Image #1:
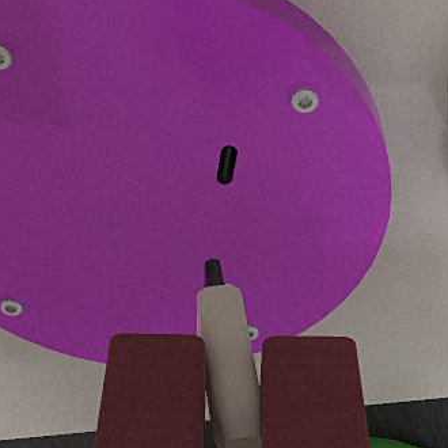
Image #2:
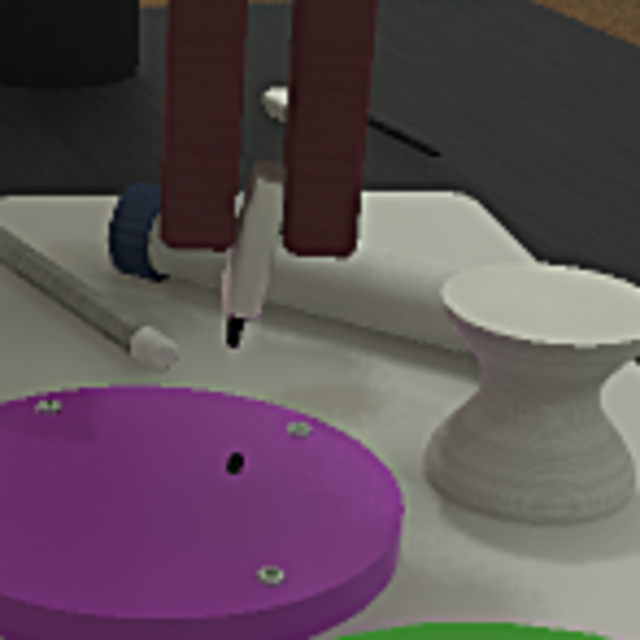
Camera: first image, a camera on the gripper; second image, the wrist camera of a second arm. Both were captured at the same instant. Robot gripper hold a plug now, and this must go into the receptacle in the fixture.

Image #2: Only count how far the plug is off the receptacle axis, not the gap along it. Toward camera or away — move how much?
1.5 mm away from the camera.

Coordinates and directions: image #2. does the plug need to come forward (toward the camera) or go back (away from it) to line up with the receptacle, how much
back, 1.5 mm

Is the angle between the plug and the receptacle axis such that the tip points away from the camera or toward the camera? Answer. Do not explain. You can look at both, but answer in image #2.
away

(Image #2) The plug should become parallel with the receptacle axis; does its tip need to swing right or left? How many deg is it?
right, 9°

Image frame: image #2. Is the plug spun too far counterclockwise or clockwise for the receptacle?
Counterclockwise

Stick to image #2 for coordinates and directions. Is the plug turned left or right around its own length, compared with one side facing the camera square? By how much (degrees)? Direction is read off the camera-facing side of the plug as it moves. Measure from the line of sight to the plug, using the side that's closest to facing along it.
Hard to tell from this view: probably between 10° left and 34° right. A closer look or another angle would help.

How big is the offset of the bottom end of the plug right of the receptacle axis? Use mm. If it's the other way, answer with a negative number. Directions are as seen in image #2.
-1.8

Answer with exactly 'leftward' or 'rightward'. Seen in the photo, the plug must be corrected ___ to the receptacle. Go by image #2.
rightward
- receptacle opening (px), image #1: (226, 165)
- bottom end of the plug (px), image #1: (212, 274)
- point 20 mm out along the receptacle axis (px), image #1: (224, 243)
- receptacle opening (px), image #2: (235, 463)
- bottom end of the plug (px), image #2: (232, 337)
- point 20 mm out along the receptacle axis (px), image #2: (240, 364)
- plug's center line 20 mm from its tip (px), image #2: (255, 235)
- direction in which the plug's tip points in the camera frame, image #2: [-0.23, 0.79, 0.56]
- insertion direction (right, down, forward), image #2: [-0.06, 0.86, 0.51]
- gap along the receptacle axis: 25.8 mm
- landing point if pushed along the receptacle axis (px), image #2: (225, 466)
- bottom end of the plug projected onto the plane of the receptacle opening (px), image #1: (216, 171)
